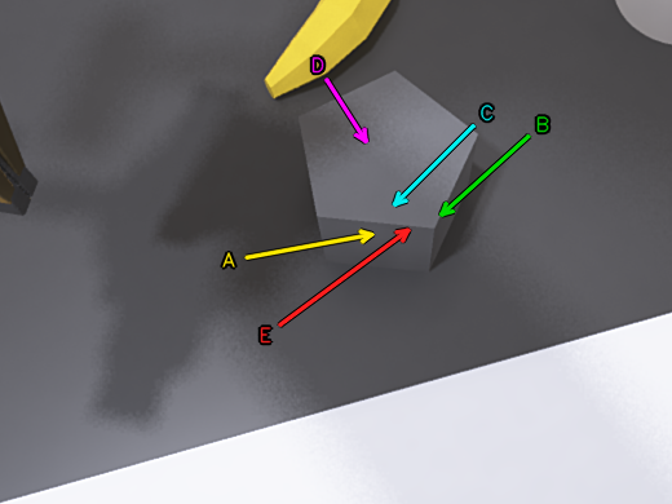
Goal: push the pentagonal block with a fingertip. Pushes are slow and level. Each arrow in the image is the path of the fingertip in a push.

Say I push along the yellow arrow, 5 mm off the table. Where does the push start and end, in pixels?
From (246, 257) to (371, 234)

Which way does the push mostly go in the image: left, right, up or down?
right

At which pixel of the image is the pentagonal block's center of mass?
(385, 178)

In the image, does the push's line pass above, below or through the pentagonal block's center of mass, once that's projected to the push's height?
Below it

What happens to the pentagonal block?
It slides, and turns counterclockwise by about 25° (seen from above).
